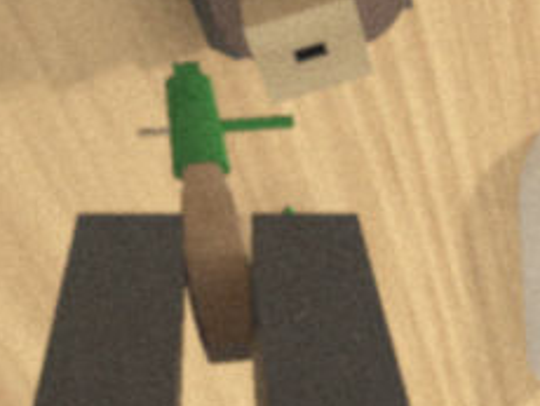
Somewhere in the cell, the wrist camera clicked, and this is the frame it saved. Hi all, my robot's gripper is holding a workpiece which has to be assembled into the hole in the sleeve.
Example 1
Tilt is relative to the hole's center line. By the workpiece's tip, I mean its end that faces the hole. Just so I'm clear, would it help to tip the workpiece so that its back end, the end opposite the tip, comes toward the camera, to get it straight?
No
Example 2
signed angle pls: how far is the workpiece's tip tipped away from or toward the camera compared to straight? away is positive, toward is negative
+3°
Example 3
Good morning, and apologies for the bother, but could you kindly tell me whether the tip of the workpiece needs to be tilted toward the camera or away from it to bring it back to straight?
Toward
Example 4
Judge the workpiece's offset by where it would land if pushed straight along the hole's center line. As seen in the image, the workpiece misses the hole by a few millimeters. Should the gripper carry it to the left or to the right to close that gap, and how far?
To the right, 18.3 mm
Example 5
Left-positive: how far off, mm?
18.3 mm
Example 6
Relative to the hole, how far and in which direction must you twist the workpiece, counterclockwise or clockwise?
Twist it 18° counterclockwise.
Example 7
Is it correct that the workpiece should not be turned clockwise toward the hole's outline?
Yes
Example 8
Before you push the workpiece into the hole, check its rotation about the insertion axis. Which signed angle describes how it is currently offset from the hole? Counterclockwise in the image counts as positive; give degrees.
-18°
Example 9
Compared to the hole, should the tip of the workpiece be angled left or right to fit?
Right.
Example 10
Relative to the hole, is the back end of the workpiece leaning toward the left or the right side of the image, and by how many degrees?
Toward the right side, 6 degrees
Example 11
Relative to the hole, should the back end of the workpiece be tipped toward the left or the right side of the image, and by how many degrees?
Toward the left side, 6 degrees
